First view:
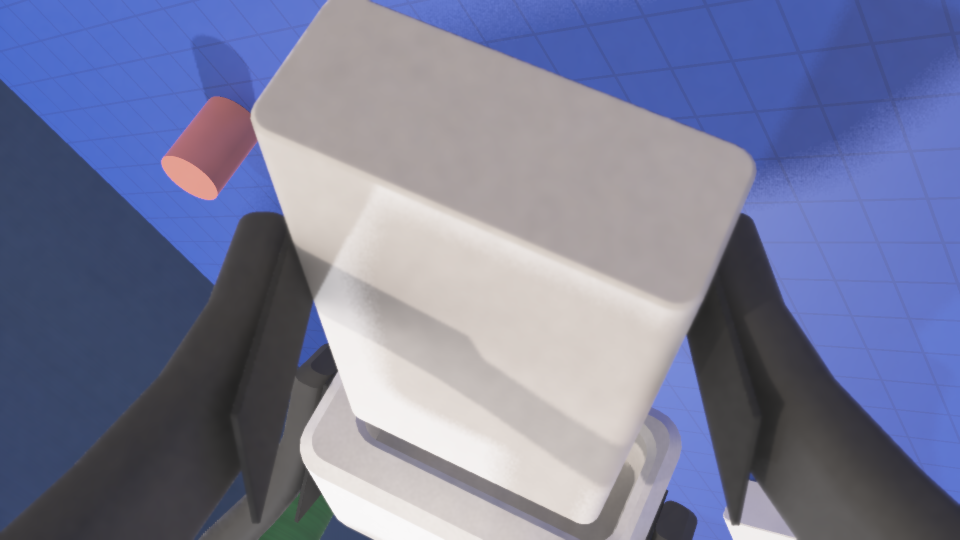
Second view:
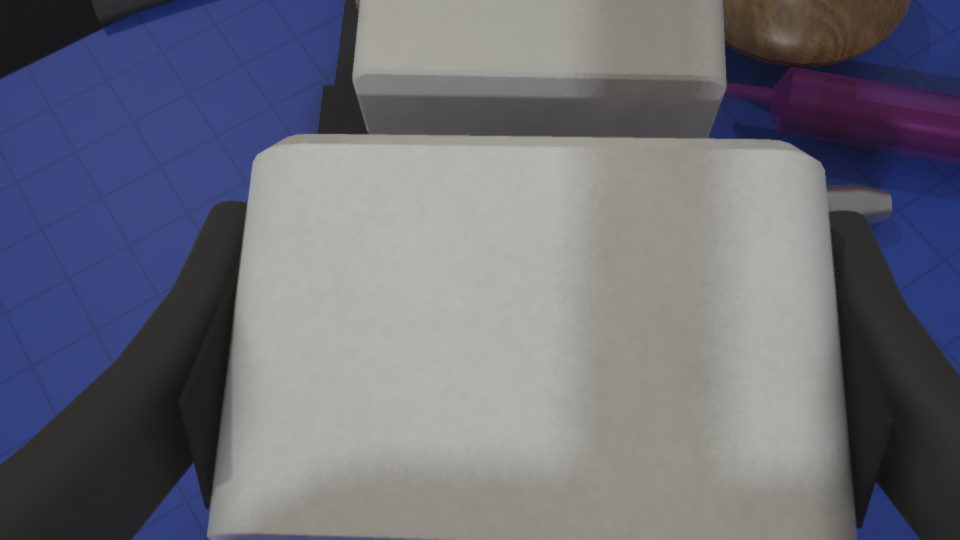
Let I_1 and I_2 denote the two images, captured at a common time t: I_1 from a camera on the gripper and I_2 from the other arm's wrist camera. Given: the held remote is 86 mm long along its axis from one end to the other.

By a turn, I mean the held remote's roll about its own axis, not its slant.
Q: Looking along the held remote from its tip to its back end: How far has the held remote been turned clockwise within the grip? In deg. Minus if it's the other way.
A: -25.4

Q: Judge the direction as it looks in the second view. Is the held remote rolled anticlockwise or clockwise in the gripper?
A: Anticlockwise

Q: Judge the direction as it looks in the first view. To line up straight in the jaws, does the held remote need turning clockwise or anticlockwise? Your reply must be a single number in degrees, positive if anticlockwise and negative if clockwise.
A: 25.4

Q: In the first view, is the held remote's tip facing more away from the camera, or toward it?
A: Away

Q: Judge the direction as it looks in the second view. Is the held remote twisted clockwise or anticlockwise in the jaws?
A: Anticlockwise

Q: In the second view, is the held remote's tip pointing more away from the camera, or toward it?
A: Toward
